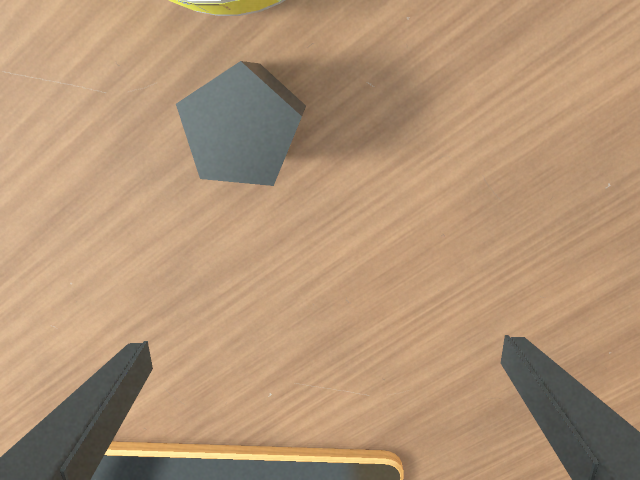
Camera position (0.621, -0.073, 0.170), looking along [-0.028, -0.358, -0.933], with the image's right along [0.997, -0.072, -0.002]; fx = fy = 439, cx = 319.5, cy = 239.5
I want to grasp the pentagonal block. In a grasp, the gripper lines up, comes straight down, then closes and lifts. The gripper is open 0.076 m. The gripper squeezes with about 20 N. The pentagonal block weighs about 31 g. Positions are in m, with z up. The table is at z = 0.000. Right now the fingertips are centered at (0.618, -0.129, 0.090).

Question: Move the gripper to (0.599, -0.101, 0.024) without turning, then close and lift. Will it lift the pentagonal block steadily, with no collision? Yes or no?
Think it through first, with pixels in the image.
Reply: Open fingertips: (148, 167) and (375, 163)
Their height above the table: 0.024 m
Way in: clear.
The fingers overlap it by 0.017 m from their tips.
Width at the pads: 0.024 m
Once gripped, the pads press on it about 20° from head-on.
Weight: about 31 g
Center of mass: (249, 123), 0.014 m horizontally from the middle of where it's gripped
The pads can hold that.
Answer: Yes

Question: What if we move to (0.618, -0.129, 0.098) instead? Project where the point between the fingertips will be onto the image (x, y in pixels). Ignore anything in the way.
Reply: (326, 374)

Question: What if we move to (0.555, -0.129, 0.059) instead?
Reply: (104, 299)

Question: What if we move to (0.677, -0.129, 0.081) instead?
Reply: (576, 314)

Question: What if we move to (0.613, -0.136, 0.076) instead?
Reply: (305, 343)

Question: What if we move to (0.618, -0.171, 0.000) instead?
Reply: (330, 309)
